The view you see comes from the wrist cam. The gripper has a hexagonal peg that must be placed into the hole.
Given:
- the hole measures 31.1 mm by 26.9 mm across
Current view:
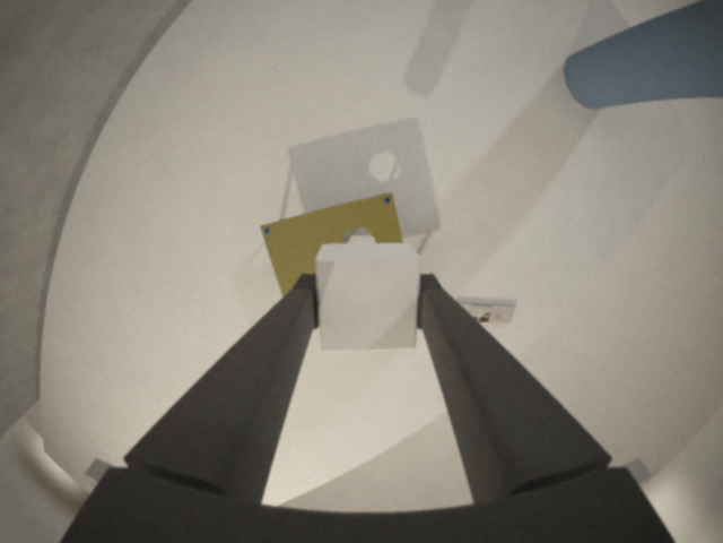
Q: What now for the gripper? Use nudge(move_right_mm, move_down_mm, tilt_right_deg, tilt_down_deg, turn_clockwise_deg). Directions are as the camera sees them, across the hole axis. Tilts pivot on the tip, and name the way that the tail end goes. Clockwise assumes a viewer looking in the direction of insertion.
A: nudge(-3.7, 4.8, -3, 3, -13)
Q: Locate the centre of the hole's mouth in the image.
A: (358, 244)
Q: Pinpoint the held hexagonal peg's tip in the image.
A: (361, 253)
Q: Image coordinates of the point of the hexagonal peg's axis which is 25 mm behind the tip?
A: (362, 261)
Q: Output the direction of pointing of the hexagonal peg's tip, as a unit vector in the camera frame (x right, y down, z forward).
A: [-0.05, -0.25, 0.97]
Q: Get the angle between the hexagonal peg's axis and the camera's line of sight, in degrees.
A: 13
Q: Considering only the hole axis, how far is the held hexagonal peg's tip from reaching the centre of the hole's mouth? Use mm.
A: Hard to tell from nearly end-on: roughly 40 to 68 mm. A look from the side would help.
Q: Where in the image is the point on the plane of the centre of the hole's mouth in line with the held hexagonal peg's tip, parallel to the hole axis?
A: (362, 239)
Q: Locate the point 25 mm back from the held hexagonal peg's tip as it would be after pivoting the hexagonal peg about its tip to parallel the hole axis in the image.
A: (360, 263)
